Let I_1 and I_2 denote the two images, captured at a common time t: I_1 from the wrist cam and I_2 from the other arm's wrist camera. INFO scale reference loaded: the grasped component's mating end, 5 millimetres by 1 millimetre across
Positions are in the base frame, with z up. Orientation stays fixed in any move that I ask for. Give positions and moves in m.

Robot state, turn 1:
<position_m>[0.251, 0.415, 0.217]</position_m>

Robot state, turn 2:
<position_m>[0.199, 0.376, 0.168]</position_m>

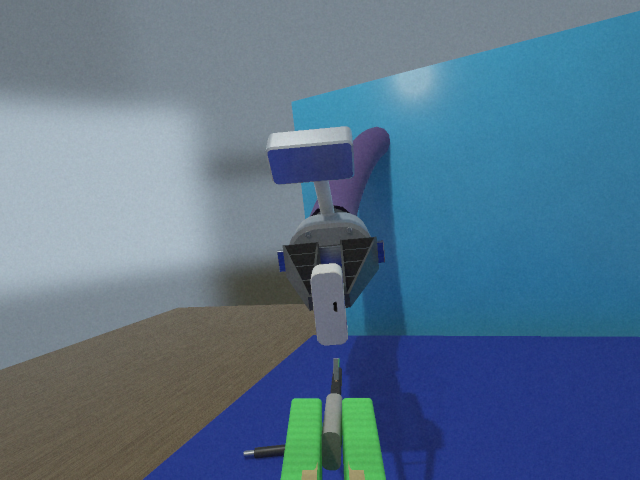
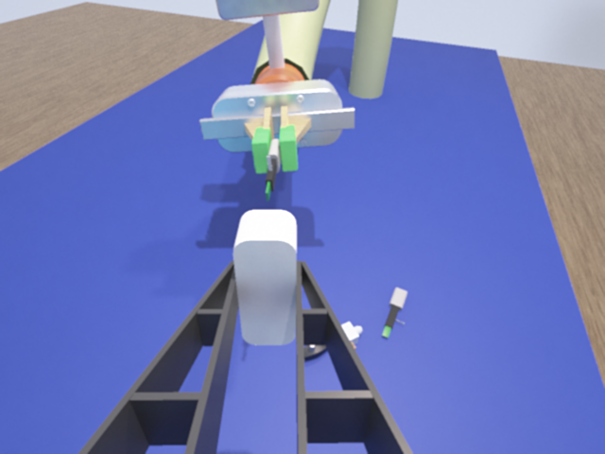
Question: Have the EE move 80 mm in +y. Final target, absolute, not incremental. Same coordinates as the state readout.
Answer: [0.199, 0.456, 0.168]

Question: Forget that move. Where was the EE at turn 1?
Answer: [0.251, 0.415, 0.217]
